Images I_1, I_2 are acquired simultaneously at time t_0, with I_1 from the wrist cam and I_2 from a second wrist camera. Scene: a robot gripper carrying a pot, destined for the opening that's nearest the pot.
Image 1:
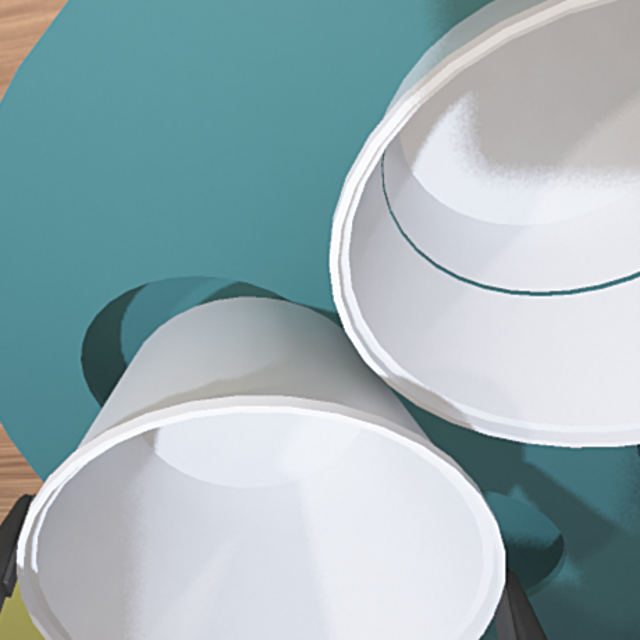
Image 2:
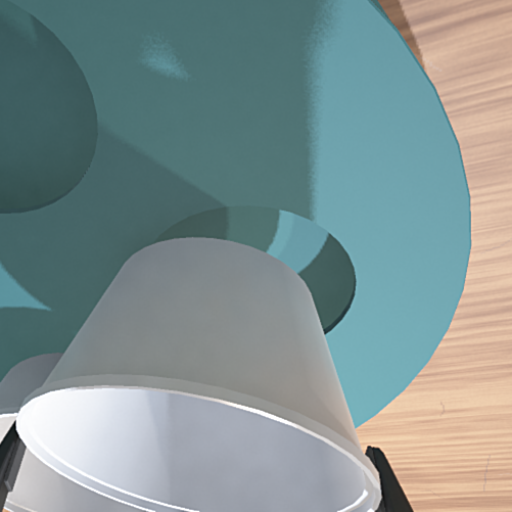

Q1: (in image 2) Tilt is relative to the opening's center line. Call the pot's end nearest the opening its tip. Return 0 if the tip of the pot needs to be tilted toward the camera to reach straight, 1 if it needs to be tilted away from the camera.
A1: 1

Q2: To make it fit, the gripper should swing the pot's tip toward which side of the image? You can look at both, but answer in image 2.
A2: Left

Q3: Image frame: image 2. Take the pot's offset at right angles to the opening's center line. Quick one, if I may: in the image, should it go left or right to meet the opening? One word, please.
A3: right

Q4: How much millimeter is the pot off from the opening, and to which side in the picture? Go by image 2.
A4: 8 mm to the left
